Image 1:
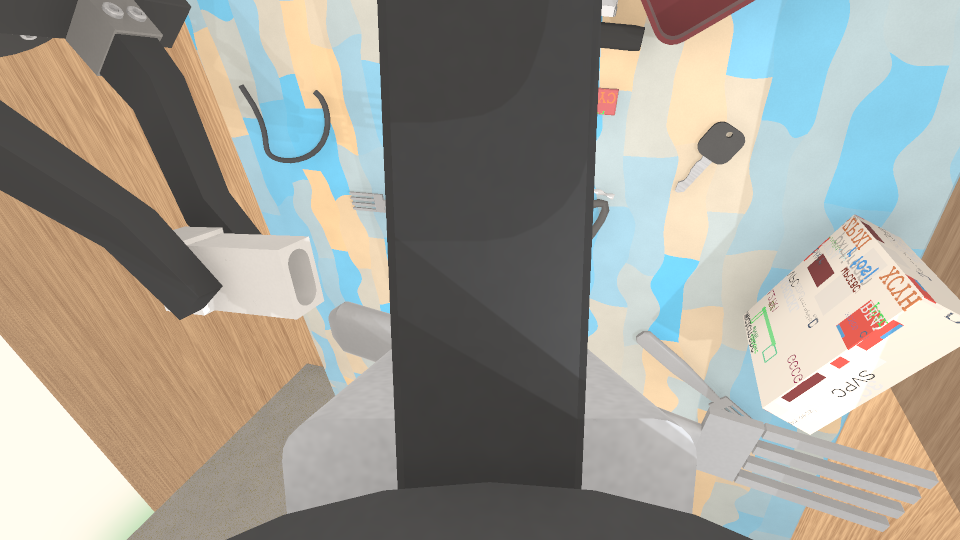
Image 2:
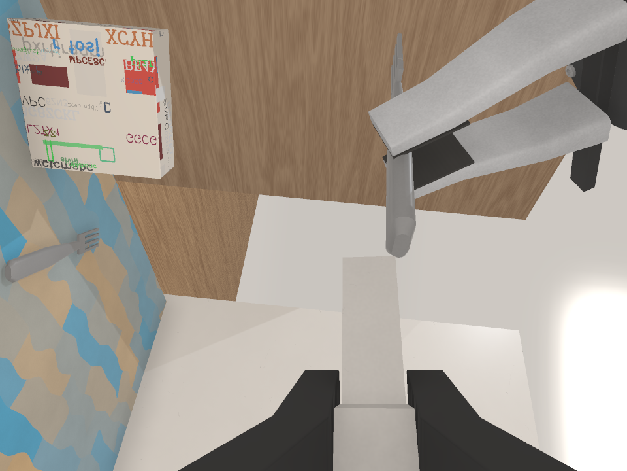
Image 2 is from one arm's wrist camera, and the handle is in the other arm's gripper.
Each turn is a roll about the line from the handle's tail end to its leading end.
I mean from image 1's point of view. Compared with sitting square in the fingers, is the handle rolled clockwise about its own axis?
No
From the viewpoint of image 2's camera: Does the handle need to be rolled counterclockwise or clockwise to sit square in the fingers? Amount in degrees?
22 degrees counterclockwise
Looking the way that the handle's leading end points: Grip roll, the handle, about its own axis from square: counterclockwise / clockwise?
Counterclockwise
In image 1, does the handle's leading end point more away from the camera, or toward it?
Away
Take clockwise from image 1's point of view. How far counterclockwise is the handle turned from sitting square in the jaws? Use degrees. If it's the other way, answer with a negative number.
22
